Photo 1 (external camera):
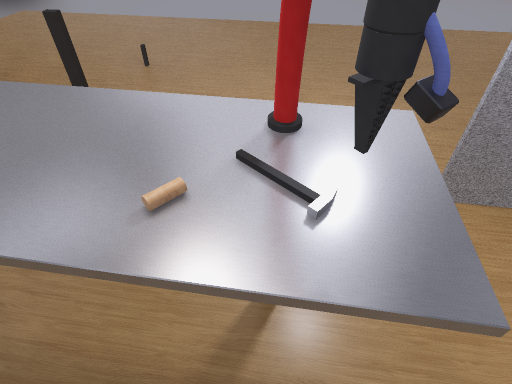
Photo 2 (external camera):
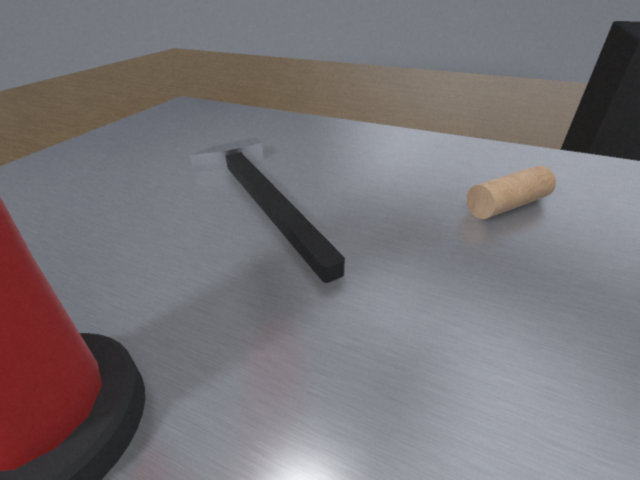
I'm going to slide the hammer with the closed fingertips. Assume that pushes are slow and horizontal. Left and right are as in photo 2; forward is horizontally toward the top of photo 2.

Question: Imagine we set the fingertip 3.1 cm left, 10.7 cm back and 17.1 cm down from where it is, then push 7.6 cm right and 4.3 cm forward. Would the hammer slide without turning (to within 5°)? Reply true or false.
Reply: false
